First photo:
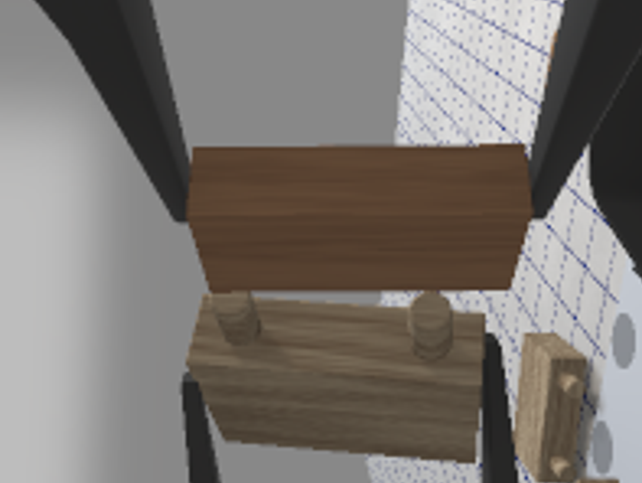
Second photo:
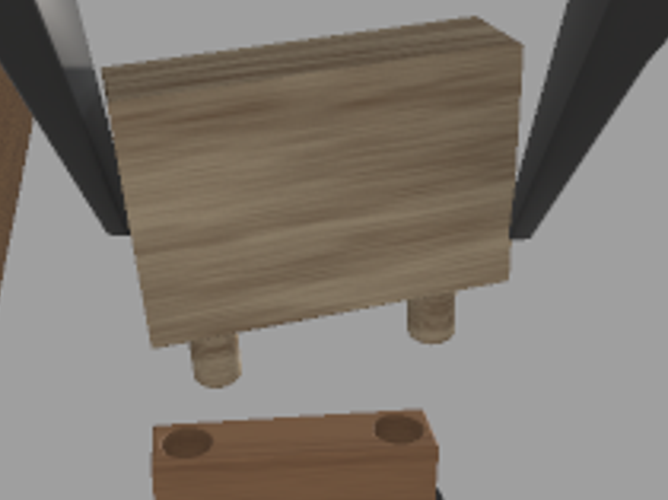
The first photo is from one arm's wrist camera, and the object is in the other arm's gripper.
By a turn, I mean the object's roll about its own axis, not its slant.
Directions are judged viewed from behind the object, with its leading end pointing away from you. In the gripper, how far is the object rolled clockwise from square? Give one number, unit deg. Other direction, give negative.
-15

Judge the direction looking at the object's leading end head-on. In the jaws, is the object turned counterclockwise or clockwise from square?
clockwise
